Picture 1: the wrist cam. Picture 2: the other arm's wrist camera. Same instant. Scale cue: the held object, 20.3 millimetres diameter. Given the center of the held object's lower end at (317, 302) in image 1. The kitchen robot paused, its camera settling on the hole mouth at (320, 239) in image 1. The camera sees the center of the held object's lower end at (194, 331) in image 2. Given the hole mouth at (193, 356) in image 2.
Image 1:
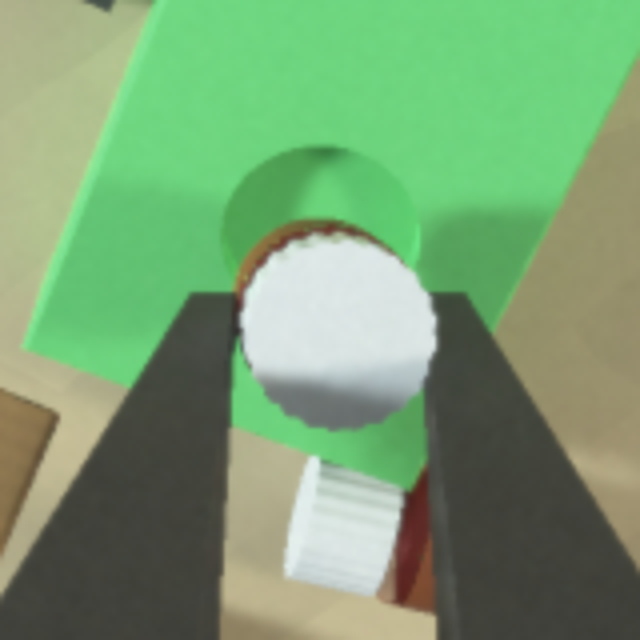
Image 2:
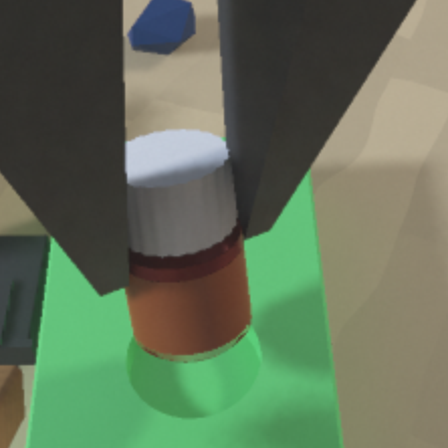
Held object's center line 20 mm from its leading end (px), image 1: (330, 321)
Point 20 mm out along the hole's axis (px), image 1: (319, 310)
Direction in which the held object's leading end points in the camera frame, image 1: [-0.08, -0.13, 0.99]
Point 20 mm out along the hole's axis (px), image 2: (186, 293)
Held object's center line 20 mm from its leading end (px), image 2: (178, 232)
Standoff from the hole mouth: 12.4 mm
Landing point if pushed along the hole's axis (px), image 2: (198, 368)
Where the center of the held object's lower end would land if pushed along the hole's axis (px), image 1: (317, 258)

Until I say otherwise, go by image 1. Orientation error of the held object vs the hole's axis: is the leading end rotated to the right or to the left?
Left

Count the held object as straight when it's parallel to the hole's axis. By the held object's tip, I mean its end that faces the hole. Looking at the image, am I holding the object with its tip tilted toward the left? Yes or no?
Yes

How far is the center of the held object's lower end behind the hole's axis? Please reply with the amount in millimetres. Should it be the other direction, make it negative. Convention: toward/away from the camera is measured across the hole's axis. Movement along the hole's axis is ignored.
2.6

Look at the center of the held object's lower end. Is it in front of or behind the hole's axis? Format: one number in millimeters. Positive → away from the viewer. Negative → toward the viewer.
2.6

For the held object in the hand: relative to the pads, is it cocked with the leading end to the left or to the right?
Left

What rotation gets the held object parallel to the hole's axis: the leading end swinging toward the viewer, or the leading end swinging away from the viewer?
Toward

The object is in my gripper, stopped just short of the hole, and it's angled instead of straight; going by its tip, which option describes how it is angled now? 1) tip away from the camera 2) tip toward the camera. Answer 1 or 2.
1
